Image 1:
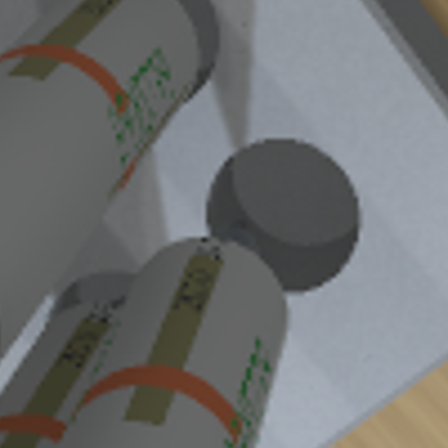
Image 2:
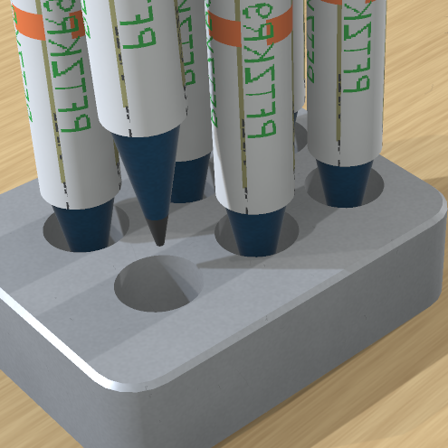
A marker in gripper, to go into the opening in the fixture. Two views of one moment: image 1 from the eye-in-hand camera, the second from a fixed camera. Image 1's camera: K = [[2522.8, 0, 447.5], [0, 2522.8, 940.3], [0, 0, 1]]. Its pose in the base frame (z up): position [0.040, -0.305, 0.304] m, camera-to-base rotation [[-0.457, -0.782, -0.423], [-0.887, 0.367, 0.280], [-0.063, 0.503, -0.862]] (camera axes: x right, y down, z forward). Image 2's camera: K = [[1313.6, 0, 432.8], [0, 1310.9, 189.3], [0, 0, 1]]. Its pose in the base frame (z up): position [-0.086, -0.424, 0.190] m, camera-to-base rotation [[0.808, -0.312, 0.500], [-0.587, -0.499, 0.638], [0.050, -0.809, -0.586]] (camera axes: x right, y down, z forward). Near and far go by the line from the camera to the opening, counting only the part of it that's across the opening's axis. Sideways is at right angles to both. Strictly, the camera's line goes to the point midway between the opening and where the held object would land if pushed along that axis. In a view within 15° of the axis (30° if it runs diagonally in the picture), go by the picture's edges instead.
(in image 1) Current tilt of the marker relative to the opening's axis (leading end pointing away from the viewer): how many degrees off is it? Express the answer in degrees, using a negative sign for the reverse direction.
0
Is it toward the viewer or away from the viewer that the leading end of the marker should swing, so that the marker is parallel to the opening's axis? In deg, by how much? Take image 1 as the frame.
0°
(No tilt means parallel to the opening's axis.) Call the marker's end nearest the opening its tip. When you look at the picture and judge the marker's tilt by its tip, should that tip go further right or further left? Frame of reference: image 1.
The tip should go further right.
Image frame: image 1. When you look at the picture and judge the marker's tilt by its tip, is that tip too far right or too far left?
The tip is too far left.
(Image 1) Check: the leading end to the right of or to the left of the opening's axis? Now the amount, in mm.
Left, 3.6 mm
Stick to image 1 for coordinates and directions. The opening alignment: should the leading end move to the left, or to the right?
Right
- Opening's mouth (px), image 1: x=283, y=217
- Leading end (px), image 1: x=241, y=227
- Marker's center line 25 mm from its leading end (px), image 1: x=215, y=298
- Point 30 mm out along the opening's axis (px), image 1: x=247, y=293
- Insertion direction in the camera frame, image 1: [0.06, -0.50, 0.86]
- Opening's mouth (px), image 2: x=159, y=282
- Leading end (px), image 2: x=160, y=243
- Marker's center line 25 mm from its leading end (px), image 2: x=146, y=138
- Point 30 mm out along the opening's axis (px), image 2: x=147, y=155
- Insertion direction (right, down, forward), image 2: [-0.05, 0.81, 0.59]
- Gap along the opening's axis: 6.7 mm
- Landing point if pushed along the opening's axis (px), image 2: x=162, y=270
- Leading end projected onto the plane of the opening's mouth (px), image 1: x=249, y=211
